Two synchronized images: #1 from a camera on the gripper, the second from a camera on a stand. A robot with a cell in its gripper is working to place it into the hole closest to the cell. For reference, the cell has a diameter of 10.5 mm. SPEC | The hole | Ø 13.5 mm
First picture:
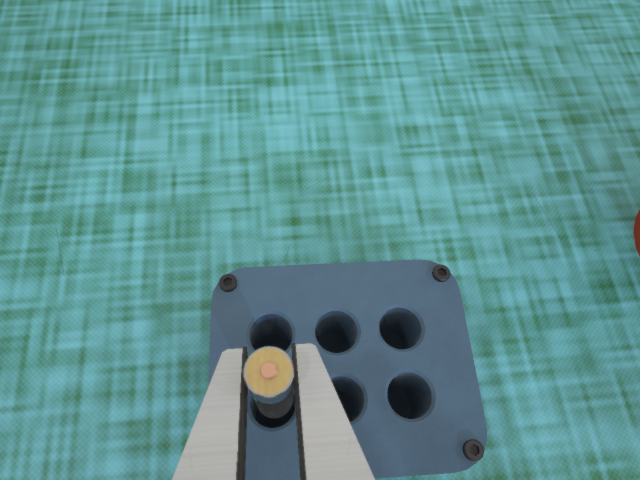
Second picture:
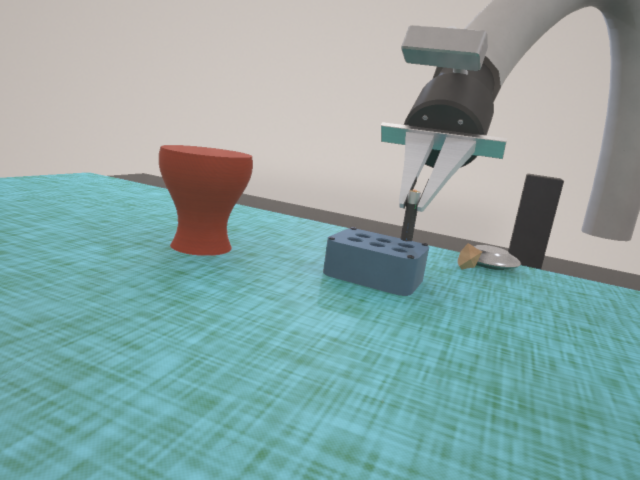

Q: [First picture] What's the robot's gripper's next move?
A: It's lined up and straight, so slide it straight in.
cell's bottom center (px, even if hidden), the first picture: (274, 398)
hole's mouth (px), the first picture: (272, 403)
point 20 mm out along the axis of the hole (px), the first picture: (270, 393)
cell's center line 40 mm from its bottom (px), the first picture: (269, 374)
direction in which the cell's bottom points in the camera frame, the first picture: [-0.04, 0.43, 0.90]
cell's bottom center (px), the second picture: (406, 240)
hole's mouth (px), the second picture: (406, 245)
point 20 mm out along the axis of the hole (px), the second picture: (410, 223)
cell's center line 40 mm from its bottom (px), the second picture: (414, 195)
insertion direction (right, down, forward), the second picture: [-0.13, 0.96, 0.25]
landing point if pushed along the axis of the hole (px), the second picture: (405, 245)
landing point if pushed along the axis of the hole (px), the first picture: (275, 401)

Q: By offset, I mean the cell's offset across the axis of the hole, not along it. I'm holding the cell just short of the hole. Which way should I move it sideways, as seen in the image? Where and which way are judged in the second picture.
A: Right.

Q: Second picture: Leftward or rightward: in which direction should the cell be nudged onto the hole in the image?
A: Rightward
